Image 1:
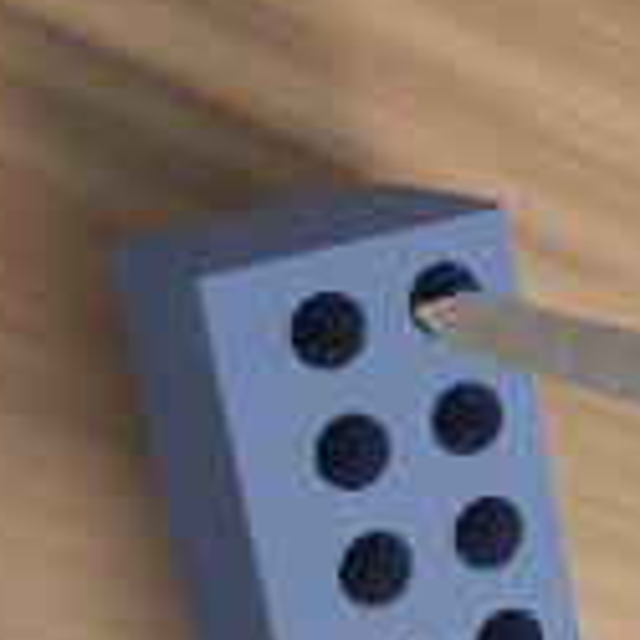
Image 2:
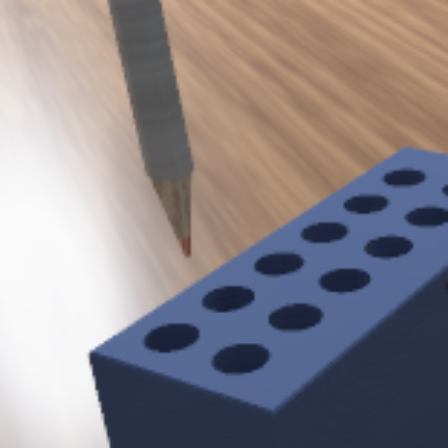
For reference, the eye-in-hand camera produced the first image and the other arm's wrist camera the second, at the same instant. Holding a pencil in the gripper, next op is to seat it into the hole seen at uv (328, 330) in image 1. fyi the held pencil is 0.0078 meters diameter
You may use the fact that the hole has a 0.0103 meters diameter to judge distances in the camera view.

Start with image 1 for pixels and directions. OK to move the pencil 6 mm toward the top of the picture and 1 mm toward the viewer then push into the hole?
Not yet. That move goes the wrong way. Move the pencil 6 mm toward the bottom of the picture and 1 mm toward the viewer. Then slide it straight in.
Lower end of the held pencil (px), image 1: (414, 310)
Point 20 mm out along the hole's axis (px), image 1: (384, 352)
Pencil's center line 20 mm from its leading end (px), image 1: (488, 329)
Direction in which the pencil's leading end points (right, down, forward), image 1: [-0.52, -0.10, 0.85]
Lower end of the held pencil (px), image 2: (187, 255)
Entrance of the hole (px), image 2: (240, 358)
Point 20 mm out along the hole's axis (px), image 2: (225, 256)
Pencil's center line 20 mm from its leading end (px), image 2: (163, 140)
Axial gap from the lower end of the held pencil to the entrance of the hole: 21 mm
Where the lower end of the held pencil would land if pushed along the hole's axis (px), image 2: (206, 364)
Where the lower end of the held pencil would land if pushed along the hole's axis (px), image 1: (353, 290)
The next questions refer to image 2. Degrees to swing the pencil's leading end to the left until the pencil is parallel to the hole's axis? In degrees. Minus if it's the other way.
2
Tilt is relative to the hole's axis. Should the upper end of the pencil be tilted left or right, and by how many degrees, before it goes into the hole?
Right, 2 degrees
